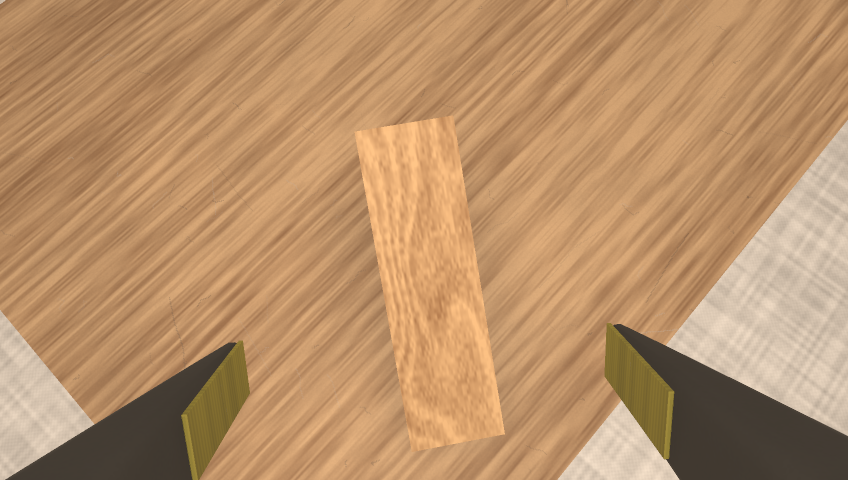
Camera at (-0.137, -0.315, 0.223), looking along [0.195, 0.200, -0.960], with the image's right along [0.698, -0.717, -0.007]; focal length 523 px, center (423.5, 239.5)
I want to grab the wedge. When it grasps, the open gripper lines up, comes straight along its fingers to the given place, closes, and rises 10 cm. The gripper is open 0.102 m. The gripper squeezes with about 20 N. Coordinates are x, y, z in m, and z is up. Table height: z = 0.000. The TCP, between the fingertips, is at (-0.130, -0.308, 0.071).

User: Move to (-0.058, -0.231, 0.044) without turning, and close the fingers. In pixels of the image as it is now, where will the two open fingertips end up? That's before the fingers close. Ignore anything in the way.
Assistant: (281, 91) and (543, 80)

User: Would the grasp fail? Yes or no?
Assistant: Yes
